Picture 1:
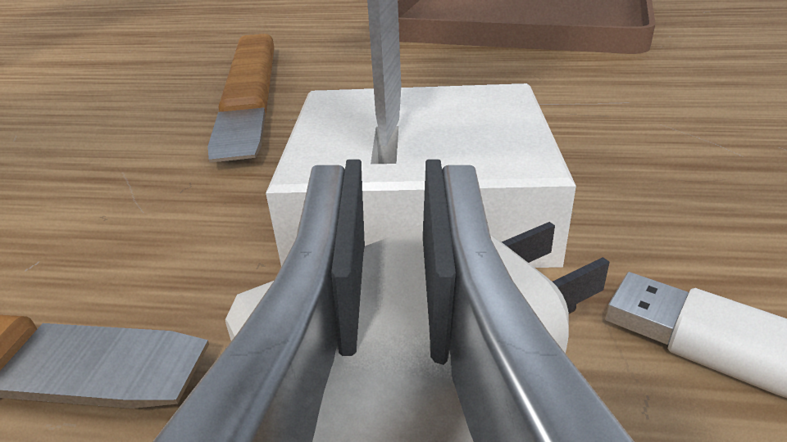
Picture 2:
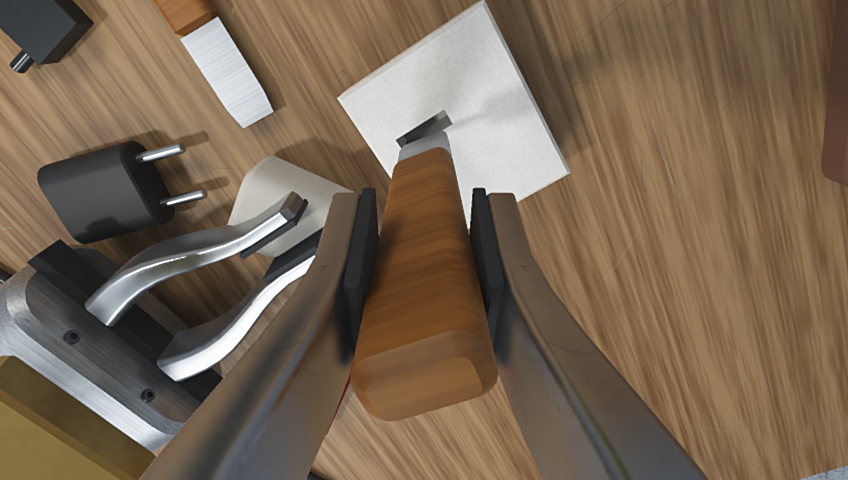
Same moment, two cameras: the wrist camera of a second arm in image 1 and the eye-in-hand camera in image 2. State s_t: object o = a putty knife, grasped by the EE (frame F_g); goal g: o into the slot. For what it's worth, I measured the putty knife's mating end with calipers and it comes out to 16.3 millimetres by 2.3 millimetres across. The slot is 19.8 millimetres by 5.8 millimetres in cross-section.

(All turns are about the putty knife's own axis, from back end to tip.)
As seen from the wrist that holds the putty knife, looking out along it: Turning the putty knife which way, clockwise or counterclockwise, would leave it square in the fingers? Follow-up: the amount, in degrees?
21° clockwise
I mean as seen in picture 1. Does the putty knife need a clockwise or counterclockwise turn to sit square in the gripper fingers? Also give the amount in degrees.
21° clockwise
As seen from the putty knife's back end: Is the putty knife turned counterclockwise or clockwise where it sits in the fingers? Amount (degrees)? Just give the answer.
21° counterclockwise
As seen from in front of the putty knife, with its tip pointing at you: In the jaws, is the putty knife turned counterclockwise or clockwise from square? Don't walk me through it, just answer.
Clockwise
